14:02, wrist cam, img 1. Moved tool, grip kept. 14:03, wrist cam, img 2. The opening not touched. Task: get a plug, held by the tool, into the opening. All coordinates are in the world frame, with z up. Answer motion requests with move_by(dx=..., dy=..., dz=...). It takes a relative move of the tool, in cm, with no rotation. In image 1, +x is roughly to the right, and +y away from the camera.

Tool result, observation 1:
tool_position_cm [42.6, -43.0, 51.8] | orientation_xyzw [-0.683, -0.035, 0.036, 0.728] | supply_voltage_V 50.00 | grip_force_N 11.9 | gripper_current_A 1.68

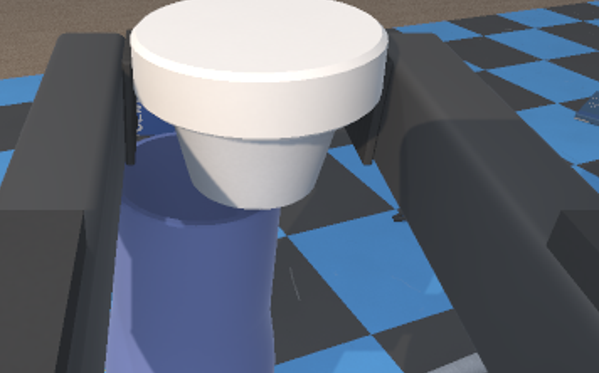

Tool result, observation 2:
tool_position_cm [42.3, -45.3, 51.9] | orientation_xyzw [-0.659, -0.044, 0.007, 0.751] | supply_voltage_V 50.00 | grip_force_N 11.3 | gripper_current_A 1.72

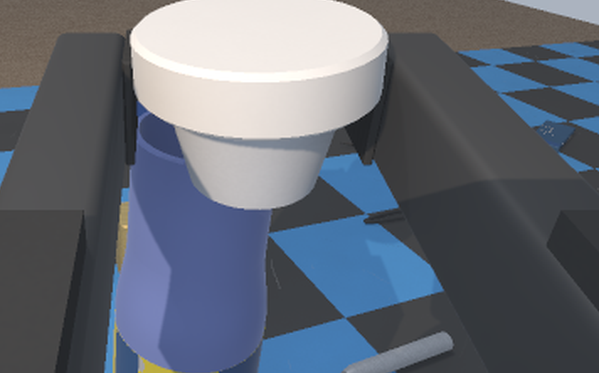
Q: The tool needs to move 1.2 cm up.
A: move_by(dx=0.0, dy=0.0, dz=1.2)
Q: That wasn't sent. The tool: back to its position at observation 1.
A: move_by(dx=0.3, dy=2.3, dz=-0.1)
